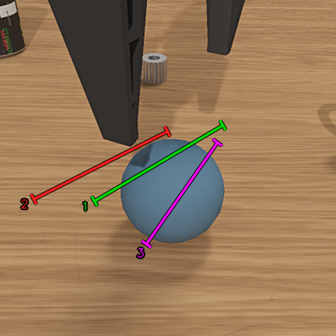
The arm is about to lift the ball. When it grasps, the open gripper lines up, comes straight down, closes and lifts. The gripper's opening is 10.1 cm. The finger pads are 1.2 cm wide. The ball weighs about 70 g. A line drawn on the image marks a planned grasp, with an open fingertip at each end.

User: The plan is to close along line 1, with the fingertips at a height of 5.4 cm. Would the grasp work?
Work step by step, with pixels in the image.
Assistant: Open fingertips: (94, 201) and (222, 125)
Way in: clear.
The fingers overlap it by 0.7 cm from their tips.
They meet a corner or a slope.
That's too steep for friction to hold.
Answer: No
